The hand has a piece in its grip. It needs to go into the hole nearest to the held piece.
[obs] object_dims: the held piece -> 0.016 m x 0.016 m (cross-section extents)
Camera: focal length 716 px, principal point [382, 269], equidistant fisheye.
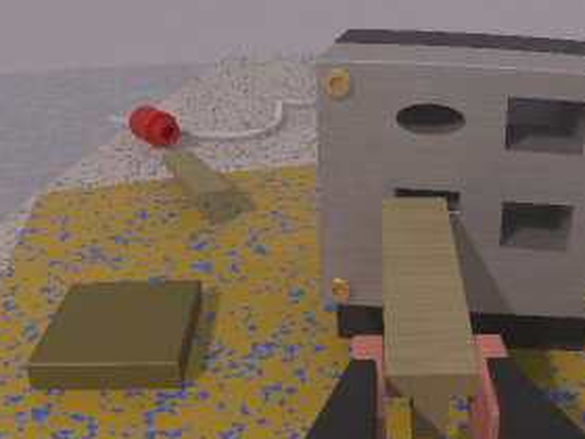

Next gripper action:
Tilt the piece's rear end 6° to the left and 3° toward the viewer, pivoting on its tip. Shift the piece 3.3 mm to the right and 1.0 mm toward the viewer. Then slide it straight in.
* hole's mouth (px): [426, 220]
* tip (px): [413, 225]
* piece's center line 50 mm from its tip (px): [424, 340]
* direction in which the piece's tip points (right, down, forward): [-0.01, -0.51, 0.86]
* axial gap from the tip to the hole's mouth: 1.8 mm
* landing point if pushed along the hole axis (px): [413, 222]
